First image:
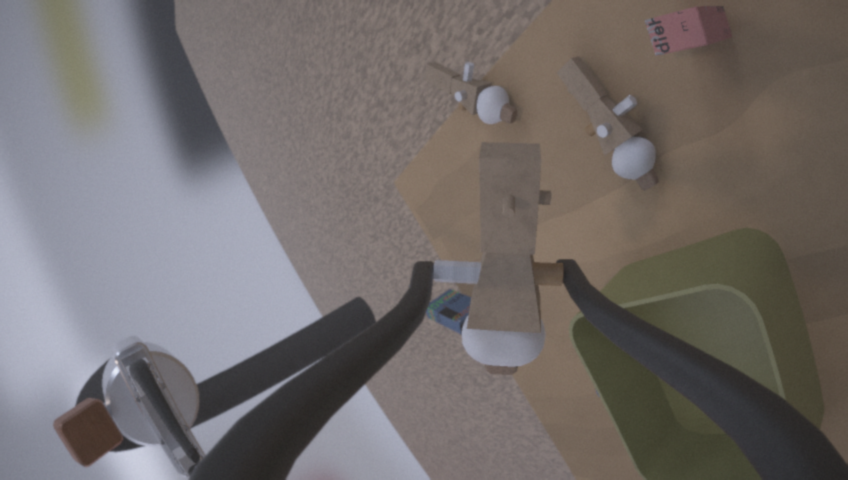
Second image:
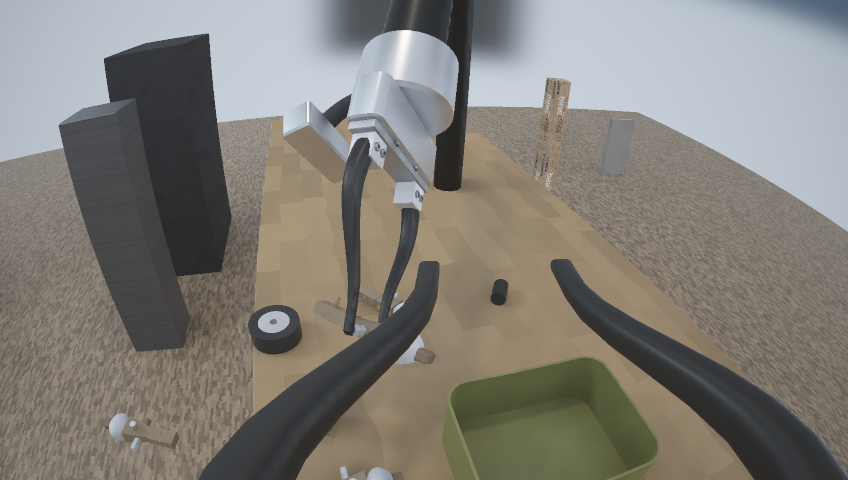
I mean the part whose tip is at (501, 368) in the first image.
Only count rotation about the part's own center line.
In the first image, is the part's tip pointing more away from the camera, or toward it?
away

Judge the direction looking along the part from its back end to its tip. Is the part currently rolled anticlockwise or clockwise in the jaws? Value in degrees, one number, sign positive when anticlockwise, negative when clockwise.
-8

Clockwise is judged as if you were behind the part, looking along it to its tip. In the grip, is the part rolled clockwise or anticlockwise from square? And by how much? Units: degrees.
8 degrees clockwise

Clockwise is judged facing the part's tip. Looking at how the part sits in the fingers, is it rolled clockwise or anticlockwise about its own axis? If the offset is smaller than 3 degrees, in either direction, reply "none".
anticlockwise

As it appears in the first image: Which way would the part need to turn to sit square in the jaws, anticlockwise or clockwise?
anticlockwise
